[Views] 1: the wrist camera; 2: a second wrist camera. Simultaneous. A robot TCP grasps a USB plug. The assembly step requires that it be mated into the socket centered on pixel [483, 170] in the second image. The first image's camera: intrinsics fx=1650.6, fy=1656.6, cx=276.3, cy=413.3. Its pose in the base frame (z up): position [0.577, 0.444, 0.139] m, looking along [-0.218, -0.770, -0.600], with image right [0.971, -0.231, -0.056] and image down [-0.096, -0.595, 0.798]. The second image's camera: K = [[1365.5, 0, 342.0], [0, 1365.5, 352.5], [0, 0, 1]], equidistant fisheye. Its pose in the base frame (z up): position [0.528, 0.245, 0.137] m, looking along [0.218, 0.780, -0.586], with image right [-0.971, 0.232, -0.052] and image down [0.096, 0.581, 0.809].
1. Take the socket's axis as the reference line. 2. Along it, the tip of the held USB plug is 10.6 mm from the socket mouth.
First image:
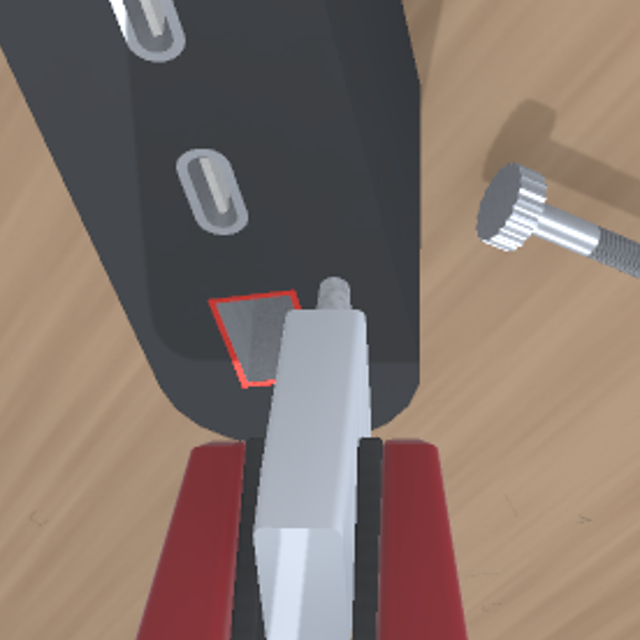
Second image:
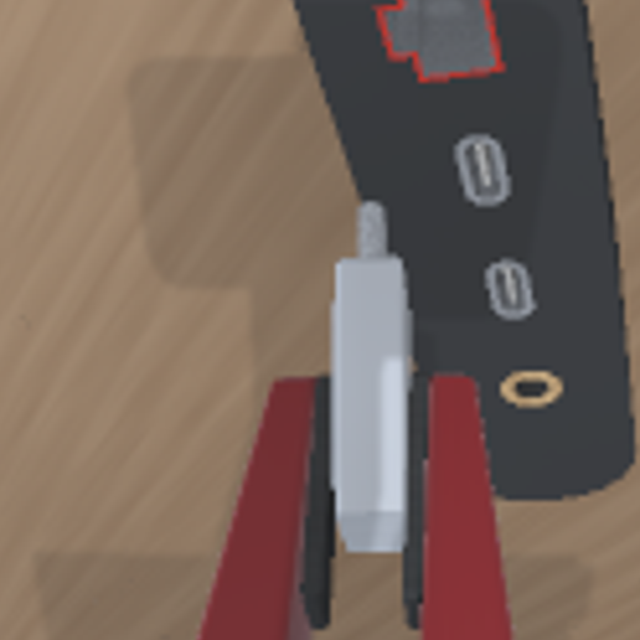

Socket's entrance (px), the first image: (212, 192)
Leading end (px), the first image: (336, 315)
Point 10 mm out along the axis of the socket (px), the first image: (203, 280)
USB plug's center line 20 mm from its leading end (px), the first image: (316, 480)
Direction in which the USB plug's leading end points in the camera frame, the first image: [0.10, -0.66, 0.75]
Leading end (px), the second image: (373, 222)
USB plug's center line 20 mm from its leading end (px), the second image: (374, 414)
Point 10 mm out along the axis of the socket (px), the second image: (484, 243)
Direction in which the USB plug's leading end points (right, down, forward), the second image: [0.00, -0.91, 0.41]
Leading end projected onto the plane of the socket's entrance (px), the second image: (376, 145)
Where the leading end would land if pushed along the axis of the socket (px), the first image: (340, 223)

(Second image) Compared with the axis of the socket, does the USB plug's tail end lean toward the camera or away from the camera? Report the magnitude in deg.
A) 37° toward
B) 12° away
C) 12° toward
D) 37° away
B

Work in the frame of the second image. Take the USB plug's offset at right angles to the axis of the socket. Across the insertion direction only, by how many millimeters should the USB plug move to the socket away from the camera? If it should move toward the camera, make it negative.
+3.6 mm

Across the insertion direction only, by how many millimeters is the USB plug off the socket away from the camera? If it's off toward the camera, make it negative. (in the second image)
-3.6 mm

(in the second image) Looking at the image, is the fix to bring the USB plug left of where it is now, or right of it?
The fix is to bring it right.

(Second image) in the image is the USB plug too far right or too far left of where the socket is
too far left

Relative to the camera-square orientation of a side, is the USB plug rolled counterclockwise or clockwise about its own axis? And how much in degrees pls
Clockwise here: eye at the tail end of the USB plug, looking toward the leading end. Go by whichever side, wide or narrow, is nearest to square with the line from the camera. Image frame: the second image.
4° counterclockwise

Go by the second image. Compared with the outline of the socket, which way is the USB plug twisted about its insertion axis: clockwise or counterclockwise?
It's twisted clockwise.

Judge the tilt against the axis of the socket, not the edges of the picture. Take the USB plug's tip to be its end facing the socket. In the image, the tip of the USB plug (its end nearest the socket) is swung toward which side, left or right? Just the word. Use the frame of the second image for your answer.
left

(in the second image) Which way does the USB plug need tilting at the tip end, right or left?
Right

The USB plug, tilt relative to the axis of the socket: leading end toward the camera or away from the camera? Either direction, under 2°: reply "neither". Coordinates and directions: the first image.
Away

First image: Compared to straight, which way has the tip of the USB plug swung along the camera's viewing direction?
Away from the camera
